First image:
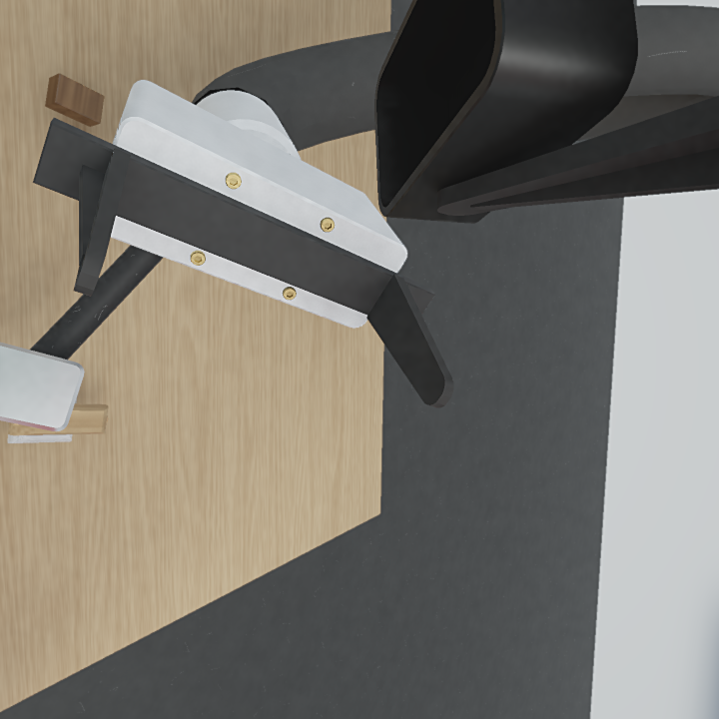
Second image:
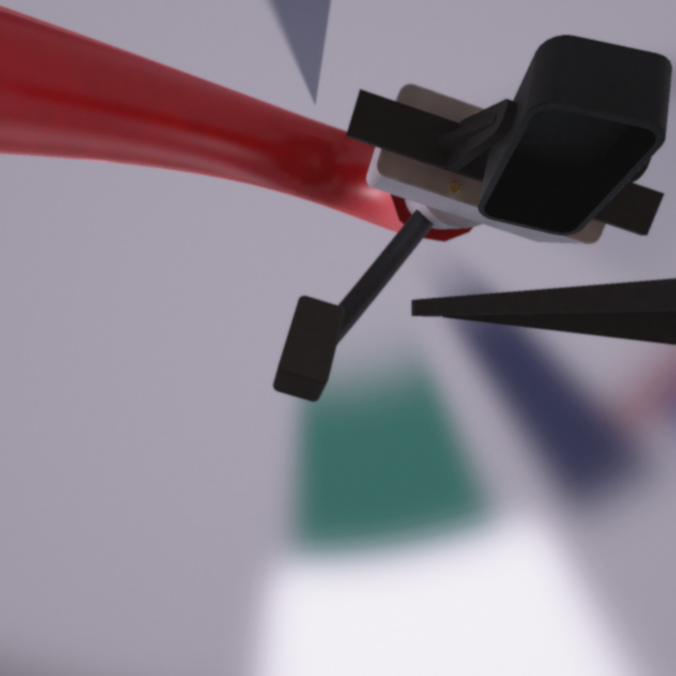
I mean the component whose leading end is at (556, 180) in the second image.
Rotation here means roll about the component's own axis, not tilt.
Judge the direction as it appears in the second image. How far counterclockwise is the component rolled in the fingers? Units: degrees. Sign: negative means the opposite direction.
8
